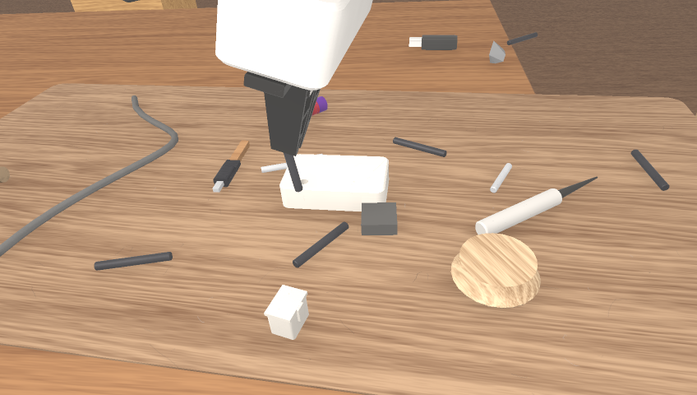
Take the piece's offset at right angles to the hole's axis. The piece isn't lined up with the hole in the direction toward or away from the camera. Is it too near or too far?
Too near

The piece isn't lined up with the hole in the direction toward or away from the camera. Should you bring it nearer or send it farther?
Farther

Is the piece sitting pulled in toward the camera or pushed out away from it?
Pulled in toward the camera, 13.4 mm.

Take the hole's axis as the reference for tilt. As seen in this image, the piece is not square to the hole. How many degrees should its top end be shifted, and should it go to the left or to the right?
6.8 degrees, to the right

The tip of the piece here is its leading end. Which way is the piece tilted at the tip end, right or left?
Right

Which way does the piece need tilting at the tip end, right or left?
Left

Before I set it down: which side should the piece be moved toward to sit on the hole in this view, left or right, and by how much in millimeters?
Right, 4.0 millimeters
